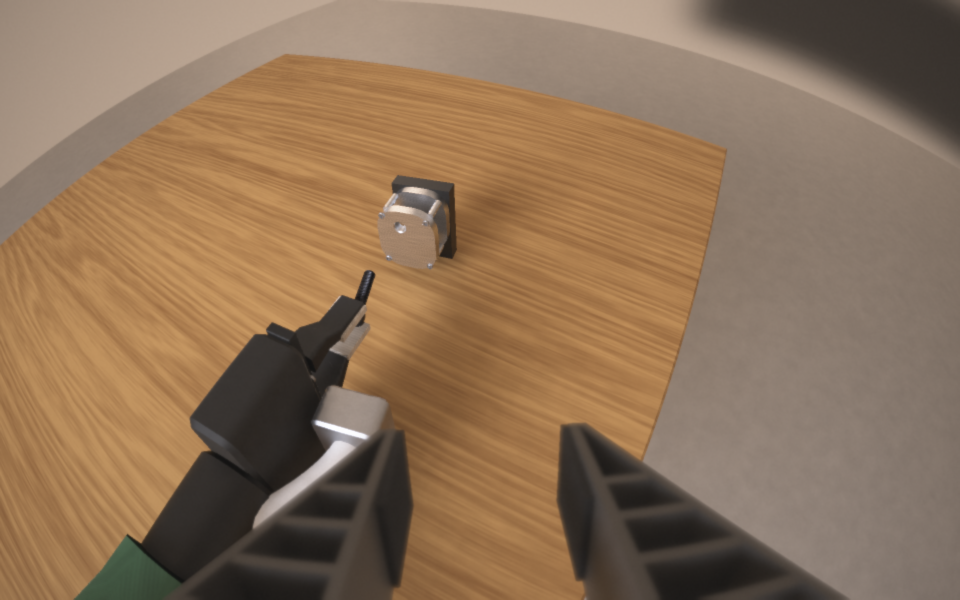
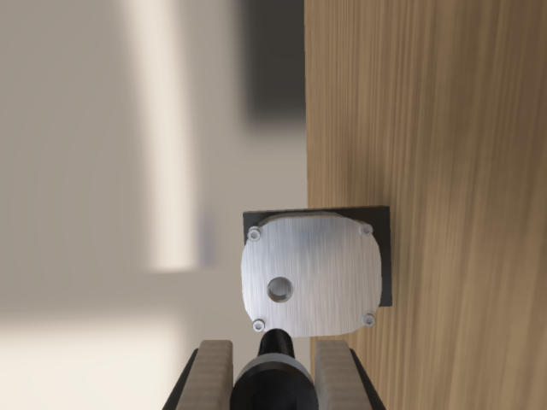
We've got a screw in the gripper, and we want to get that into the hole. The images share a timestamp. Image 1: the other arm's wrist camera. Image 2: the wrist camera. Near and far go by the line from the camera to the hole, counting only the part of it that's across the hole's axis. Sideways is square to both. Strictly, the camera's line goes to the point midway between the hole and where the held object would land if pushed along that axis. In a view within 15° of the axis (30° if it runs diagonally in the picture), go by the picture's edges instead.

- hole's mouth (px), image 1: (399, 227)
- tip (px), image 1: (369, 274)
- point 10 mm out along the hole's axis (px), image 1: (394, 236)
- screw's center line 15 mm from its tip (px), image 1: (364, 290)
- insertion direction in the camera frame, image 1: [0.27, -0.71, 0.65]
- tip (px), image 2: (276, 344)
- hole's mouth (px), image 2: (280, 289)
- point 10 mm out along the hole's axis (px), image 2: (281, 297)
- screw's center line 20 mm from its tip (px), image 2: (275, 367)
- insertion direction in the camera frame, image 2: [-0.02, -0.06, 1.00]
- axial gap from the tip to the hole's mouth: 52.2 mm
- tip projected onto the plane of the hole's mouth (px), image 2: (273, 286)
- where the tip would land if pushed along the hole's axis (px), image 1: (400, 225)

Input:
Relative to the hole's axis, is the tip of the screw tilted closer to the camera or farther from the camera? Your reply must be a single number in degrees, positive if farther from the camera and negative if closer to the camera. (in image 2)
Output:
+11

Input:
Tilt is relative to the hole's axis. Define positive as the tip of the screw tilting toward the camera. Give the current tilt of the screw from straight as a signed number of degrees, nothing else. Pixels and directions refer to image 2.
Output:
-11

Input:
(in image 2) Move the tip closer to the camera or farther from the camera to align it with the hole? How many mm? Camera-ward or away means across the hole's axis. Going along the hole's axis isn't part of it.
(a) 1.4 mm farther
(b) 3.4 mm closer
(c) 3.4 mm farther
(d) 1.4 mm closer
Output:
a

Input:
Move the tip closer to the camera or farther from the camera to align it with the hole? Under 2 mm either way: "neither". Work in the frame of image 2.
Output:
neither

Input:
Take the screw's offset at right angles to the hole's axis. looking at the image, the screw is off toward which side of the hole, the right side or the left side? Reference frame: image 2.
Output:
the left side

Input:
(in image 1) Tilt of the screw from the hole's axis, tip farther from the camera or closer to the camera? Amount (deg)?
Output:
7° farther

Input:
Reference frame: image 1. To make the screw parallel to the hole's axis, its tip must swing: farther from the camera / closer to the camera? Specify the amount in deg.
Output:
7° closer
